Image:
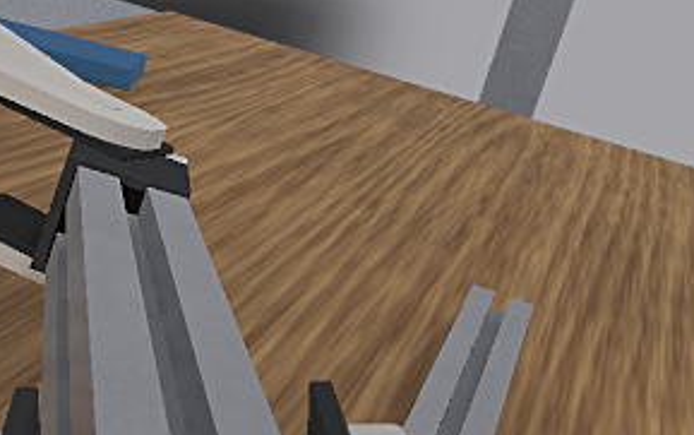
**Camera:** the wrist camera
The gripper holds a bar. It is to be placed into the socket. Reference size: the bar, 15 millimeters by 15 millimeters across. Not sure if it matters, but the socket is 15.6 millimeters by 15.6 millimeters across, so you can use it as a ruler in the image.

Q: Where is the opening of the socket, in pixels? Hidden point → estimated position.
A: (109, 232)

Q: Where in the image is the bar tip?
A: (115, 234)

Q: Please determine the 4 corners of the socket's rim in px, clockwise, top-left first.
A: (76, 167), (175, 202), (140, 295), (44, 262)

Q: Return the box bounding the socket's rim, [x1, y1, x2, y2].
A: [44, 167, 175, 295]

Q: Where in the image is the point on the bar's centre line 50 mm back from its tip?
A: (142, 404)

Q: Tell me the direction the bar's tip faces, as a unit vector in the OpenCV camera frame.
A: [-0.09, -0.36, 0.93]

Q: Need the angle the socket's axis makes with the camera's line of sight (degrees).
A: 16°

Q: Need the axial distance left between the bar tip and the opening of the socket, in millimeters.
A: 19.0 mm

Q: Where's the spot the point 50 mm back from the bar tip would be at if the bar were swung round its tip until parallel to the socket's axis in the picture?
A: (92, 390)

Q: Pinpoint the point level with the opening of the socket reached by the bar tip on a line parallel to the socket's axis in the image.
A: (121, 199)

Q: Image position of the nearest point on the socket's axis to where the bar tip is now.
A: (102, 271)

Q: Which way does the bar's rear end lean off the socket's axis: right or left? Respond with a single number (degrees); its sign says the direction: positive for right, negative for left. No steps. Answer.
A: 5

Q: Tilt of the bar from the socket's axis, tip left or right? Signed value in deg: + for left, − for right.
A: 5

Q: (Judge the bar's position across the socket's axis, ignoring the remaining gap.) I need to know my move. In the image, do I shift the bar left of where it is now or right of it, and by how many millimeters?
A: Left of it, 1.0 mm

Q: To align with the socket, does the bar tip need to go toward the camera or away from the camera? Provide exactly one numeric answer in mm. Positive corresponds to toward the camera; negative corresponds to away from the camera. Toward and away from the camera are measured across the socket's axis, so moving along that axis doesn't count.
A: -5.5

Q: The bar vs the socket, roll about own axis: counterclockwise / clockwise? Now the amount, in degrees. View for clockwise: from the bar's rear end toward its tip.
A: Counterclockwise, 1°

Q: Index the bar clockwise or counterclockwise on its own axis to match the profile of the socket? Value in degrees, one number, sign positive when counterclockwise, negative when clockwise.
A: -1
